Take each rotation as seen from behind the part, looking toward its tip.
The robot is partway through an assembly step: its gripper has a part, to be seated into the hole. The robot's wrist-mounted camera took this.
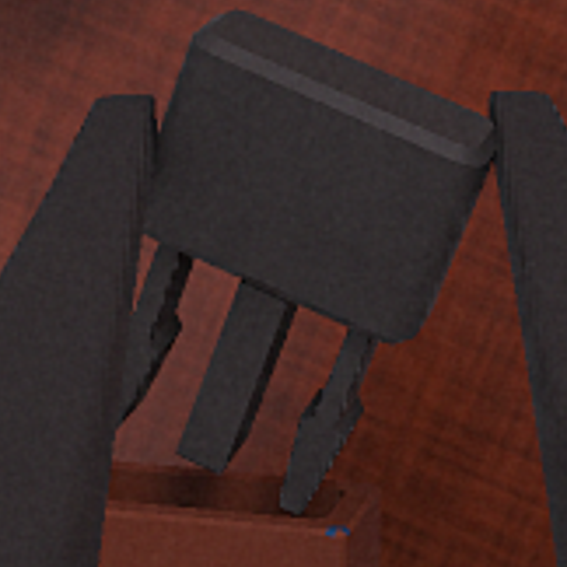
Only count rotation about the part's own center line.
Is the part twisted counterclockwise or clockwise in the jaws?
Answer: clockwise
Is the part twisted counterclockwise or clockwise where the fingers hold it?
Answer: clockwise
